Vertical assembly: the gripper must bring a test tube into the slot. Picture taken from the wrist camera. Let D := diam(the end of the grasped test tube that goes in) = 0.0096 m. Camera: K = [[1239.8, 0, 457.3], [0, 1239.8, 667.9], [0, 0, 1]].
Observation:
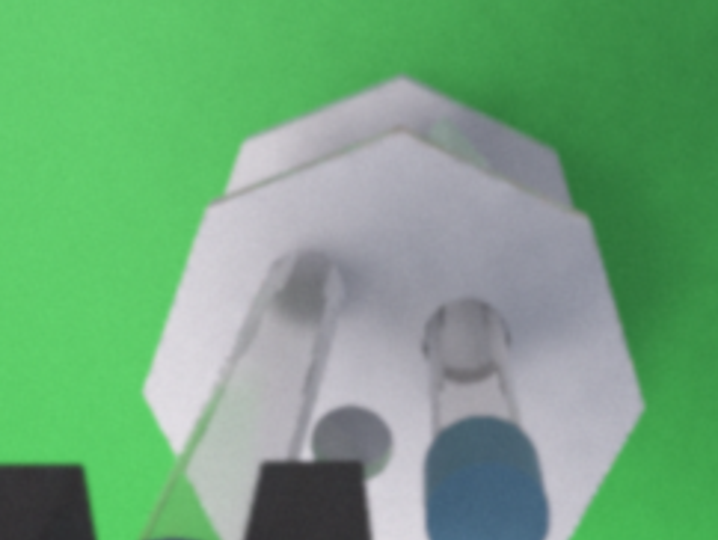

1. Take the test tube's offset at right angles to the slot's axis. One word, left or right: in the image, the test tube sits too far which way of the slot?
left
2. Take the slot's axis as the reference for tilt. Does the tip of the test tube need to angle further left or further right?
Further left
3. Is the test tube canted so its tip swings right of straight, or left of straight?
Right
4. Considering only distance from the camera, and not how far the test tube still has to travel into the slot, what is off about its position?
It is too close to the camera
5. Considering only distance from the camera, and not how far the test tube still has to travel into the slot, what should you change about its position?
Move it farther from the camera
